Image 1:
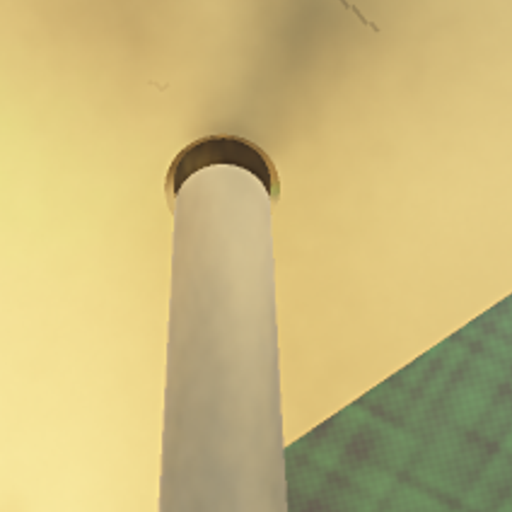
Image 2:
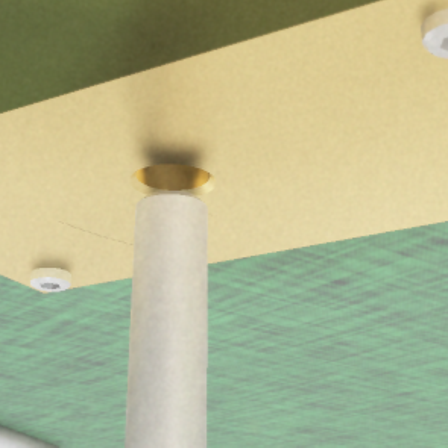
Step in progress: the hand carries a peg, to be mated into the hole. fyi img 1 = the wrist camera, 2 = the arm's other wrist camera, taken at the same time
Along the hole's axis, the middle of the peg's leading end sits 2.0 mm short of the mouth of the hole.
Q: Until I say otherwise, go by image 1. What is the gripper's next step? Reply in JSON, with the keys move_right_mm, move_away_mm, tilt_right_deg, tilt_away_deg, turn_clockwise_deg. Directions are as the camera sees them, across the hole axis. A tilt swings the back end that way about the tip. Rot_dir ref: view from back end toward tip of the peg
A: {"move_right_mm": 0.0, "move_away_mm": -0.1, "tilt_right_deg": 0, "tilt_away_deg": 0, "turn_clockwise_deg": 0}
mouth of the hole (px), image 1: (222, 188)
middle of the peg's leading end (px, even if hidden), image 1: (222, 204)
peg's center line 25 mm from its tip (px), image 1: (222, 451)
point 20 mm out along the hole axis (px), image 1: (222, 368)
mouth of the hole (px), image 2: (172, 182)
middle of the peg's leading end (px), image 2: (171, 201)
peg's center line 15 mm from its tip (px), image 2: (167, 366)
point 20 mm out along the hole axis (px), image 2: (166, 403)
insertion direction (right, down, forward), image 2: [0.03, -0.85, 0.52]
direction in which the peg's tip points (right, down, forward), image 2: [0.03, -0.85, 0.52]
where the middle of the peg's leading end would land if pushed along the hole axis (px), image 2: (172, 181)
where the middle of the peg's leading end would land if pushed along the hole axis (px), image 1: (222, 189)
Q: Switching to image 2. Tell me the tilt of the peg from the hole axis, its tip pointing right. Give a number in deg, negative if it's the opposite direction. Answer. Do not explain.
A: 0
